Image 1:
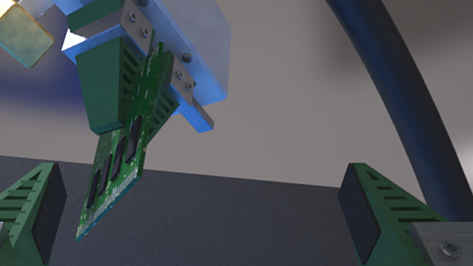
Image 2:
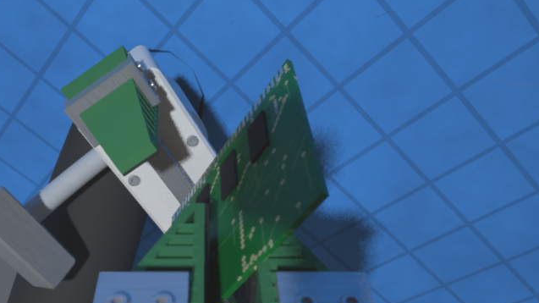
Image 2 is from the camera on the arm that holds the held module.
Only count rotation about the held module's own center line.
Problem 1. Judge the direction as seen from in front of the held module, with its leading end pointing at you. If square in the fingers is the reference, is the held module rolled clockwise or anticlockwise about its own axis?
Anticlockwise

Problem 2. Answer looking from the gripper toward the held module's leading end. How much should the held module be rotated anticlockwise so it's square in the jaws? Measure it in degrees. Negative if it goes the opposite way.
31

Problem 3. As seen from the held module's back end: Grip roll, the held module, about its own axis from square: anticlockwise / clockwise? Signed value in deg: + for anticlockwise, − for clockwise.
-31

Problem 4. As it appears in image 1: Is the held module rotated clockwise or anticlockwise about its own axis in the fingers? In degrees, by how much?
Anticlockwise, 31 deg
